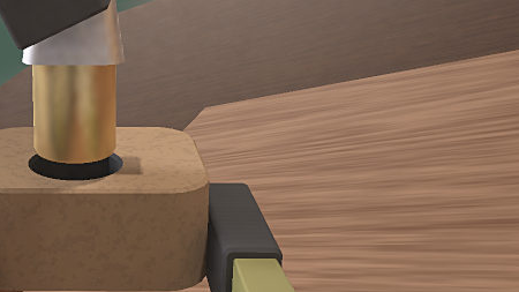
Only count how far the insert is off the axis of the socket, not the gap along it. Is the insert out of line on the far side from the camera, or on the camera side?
On the camera side, 4.0 mm.
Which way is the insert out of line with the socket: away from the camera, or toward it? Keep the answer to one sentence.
It is out of line toward the camera.
